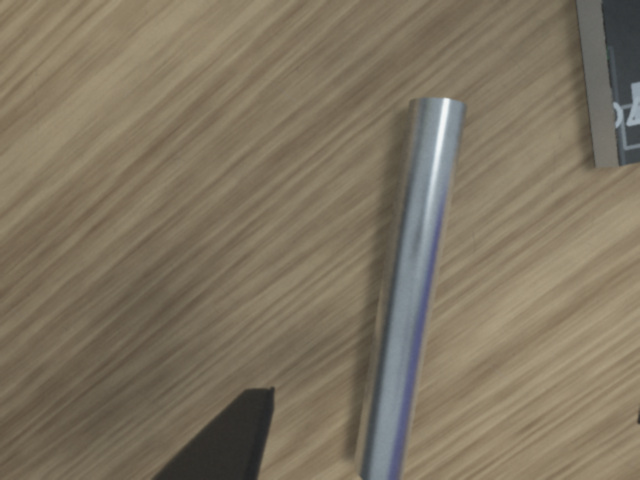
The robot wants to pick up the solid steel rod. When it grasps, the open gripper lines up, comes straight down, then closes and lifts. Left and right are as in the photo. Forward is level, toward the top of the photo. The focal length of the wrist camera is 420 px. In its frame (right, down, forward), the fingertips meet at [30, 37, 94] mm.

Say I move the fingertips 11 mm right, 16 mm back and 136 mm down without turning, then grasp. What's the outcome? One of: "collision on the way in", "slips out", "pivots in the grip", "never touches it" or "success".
success
